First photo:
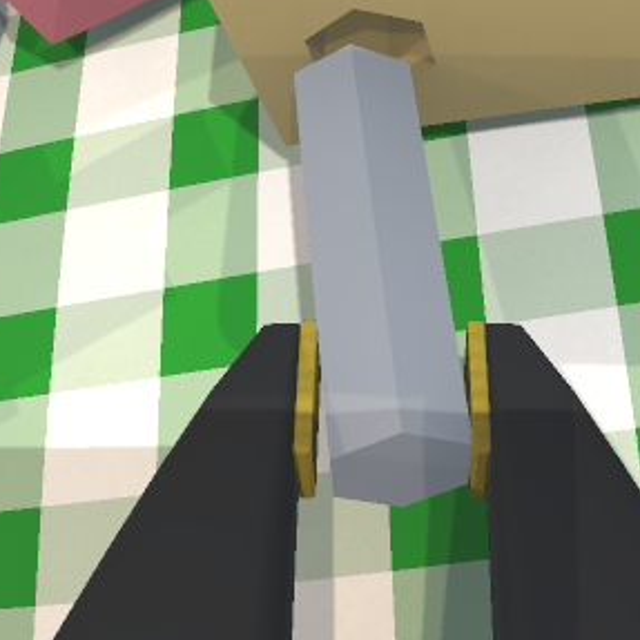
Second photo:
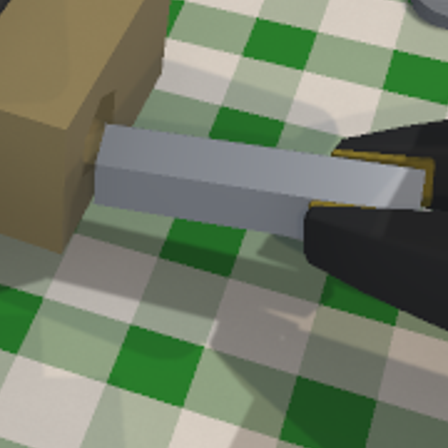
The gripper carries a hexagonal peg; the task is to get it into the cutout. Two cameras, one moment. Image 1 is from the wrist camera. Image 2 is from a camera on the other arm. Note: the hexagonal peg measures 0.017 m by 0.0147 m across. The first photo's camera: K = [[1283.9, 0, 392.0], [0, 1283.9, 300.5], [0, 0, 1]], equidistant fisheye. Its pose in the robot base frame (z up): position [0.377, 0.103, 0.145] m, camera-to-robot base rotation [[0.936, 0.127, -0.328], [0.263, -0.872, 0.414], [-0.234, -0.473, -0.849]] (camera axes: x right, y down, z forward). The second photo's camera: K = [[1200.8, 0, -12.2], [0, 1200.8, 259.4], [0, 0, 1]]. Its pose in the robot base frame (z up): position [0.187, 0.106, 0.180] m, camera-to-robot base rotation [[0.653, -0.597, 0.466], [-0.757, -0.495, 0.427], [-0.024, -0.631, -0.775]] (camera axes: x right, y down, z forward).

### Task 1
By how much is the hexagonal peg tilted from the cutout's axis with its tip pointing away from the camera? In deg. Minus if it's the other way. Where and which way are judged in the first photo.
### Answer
6

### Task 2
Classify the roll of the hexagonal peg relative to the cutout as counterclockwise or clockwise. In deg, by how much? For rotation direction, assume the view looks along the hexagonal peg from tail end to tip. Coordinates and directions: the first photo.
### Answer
clockwise, 14°

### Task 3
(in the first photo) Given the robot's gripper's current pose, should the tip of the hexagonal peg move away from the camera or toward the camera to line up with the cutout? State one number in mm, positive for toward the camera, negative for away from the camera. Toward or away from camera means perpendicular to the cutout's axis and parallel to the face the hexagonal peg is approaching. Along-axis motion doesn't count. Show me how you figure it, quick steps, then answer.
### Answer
The first photo: tip at [352, 91], cutout at [371, 53]
The second photo: tip at [104, 163], cutout at [99, 132]
Let g be the gap along the axis, d the offset away from the first photo's camera, and s the offset to the right in the first photo
s ≈ -2.3 mm
In the first photo it looks 5.0 mm out along the axis: 0.76 g + 0.65 d + 0.01 s = 5.0
In the second photo it looks 5.1 mm across the axis (down is positive): 0.86 d - 0.52 s = 5.1
Solving: g = 2.7 mm, d = 4.5 mm
Final answer: 4.5

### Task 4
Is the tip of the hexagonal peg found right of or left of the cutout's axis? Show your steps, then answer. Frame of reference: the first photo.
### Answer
Tip at [352, 91], cutout at [371, 53]
Gap along the axis ≈ 2.6 mm
Pushed straight in, it lands at [353, 75]
Its miss has a component of 17.7 px left
Scale that way ≈ 7.75 px/mm
Offset = 17.7 / 7.75 = 2.3 mm
Final answer: left

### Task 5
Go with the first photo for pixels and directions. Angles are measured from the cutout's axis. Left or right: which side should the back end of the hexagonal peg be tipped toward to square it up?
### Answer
Left

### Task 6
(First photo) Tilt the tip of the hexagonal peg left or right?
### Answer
Right

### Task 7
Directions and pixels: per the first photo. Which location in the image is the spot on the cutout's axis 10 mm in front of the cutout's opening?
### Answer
[370, 114]

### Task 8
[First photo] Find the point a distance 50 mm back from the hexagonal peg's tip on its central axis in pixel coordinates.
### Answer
[396, 429]

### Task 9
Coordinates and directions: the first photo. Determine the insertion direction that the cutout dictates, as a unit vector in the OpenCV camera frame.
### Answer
[0.00, -0.87, 0.49]

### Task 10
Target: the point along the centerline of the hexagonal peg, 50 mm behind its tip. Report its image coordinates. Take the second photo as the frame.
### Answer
[385, 207]

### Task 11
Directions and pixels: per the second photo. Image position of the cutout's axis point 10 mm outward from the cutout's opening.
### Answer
[150, 148]

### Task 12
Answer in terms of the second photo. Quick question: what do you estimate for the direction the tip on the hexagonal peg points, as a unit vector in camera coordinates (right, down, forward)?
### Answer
[-0.95, -0.17, 0.26]

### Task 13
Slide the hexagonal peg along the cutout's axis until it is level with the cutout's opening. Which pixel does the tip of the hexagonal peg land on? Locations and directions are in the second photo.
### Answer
[91, 159]

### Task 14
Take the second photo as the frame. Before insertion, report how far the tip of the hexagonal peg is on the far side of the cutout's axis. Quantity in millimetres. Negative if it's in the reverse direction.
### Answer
0.5

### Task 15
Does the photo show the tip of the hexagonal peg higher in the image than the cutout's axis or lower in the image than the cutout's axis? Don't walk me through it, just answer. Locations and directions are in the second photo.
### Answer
lower

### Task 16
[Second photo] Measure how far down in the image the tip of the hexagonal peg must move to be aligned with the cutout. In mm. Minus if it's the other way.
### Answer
-5.1
